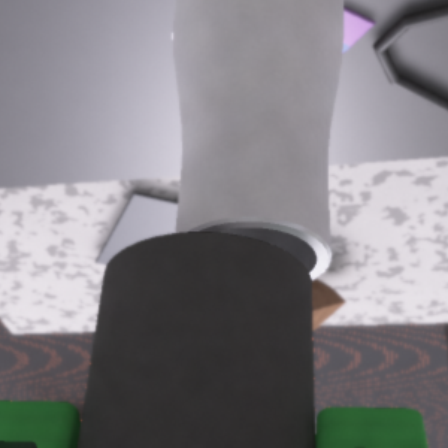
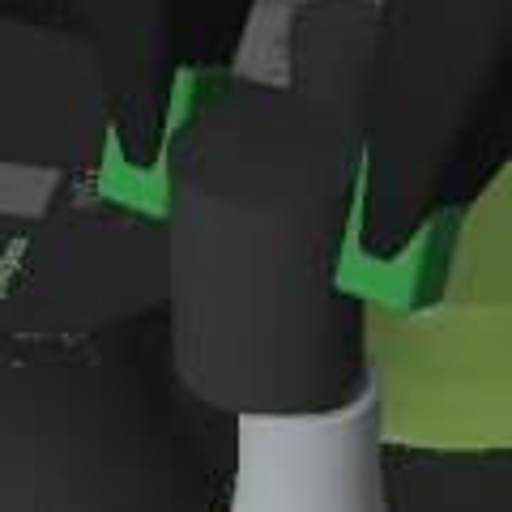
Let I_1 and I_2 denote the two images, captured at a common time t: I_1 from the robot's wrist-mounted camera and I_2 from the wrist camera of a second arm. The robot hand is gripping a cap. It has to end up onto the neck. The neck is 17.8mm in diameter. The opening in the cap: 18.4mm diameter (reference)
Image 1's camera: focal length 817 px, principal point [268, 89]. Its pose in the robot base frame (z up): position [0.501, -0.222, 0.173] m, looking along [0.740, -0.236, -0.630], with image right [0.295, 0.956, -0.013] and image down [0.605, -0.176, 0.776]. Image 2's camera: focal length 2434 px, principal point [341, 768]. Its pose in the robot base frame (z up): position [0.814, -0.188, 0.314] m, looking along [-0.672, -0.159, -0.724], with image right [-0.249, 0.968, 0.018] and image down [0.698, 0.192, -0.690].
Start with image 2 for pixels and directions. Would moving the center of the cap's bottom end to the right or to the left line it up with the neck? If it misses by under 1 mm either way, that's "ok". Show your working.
Leading end at [269, 359], neck at [310, 377]
Gap along the axis ≈ 1.9 mm
Pushed straight on, it lands at [269, 371]
Its miss has a component of 41.0 px to the left
Scale that way ≈ 8.1 px/mm
Offset = 41.0 / 8.1 = 5.1 mm
So: Right

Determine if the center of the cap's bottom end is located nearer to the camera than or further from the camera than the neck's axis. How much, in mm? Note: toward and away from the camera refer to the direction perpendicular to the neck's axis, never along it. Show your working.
Image 2: leading end at [269, 359], neck at [310, 377]
Image 1: leading end at [208, 281], neck at [252, 259]
Let g be the gap along the axis, d the offset away from image 2's camera, and s the offset to the right in image 2
s ≈ -5.1 mm
In image 2 it looks 2.2 mm out along the axis: 0.8 g + 0.61 d + 0.01 s = 2.2
In image 1 it looks 2.5 mm out along the axis: 0.89 g - 0.38 d - 0.26 s = 2.5
Solving: g = 1.9 mm, d = 1.3 mm
So: 1.3 mm further

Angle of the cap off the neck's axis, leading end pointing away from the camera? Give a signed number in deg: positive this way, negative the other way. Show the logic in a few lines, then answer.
If it were straight, the cap would be seen about 53° from end-on
It's seen about 53° from end-on
Its tail end leans 53 - 53 = 0°
So: 0
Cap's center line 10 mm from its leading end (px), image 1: [202, 369]
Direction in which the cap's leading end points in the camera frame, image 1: [0.01, -0.78, 0.63]
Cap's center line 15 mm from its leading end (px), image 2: [269, 256]
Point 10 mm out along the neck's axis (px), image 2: [311, 310]
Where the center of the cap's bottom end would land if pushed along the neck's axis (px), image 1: [209, 266]
